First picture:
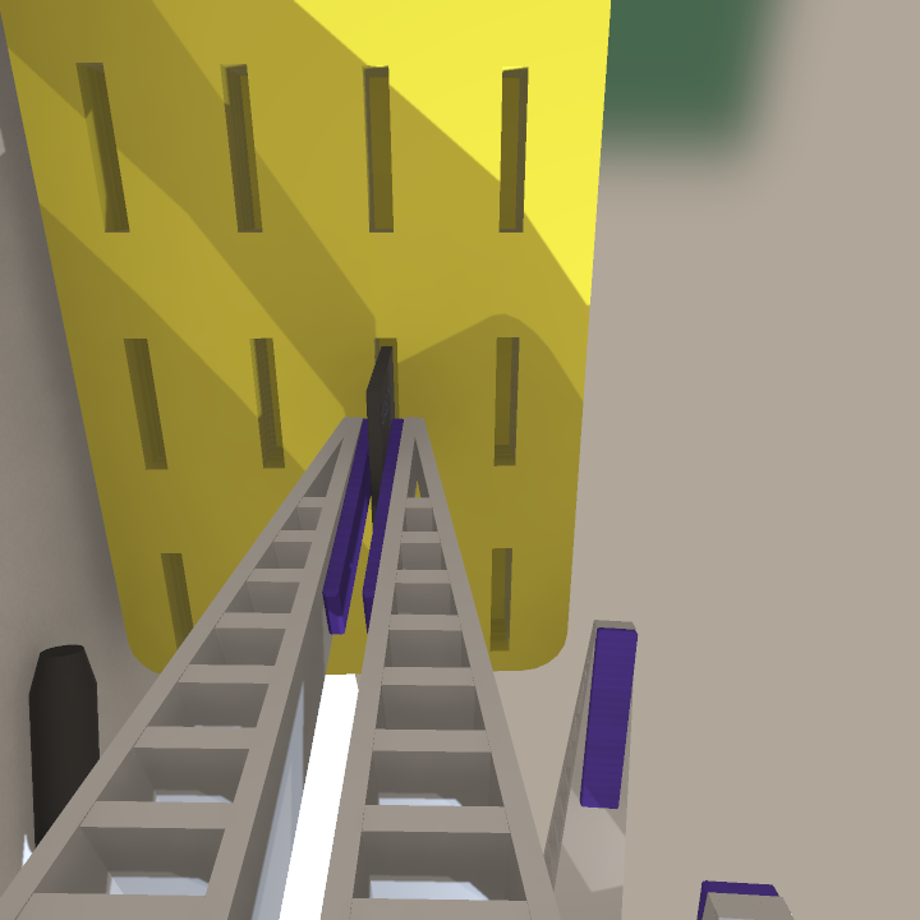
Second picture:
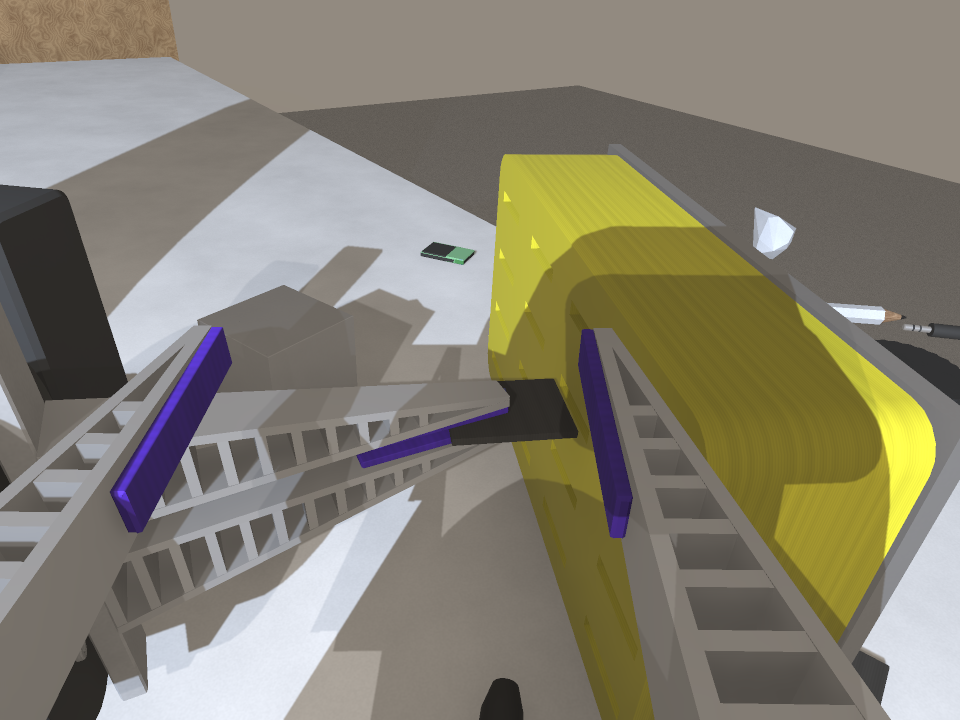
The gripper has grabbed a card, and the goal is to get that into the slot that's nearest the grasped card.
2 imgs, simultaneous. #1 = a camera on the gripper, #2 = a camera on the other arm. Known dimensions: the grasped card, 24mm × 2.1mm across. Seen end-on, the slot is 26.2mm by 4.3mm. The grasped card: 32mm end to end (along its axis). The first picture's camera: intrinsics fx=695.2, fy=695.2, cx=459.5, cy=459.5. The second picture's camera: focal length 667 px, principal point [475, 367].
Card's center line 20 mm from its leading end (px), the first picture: [382, 443]
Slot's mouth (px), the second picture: [573, 407]
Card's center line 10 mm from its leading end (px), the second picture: [528, 408]
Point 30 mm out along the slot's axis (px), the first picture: [376, 460]
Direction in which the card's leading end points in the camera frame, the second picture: [0.99, -0.05, 0.16]

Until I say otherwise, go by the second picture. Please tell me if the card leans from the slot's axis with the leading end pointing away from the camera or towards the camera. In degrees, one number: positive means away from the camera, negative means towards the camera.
0
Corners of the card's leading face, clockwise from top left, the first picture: [381, 345], [392, 345], [396, 465], [386, 466]
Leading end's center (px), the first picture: [389, 407]
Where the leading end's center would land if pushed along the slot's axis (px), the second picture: [573, 405]
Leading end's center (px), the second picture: [565, 406]
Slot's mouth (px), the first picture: [387, 404]

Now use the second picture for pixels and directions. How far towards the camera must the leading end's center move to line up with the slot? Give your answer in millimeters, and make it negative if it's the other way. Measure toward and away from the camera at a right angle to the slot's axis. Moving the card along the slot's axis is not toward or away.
0
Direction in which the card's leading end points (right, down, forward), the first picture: [-0.04, -0.36, 0.93]
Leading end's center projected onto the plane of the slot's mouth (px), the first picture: [389, 404]

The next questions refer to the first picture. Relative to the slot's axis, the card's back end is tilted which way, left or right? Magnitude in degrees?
0°

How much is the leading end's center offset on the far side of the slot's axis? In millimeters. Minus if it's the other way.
0

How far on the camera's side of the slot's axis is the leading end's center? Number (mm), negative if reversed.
0
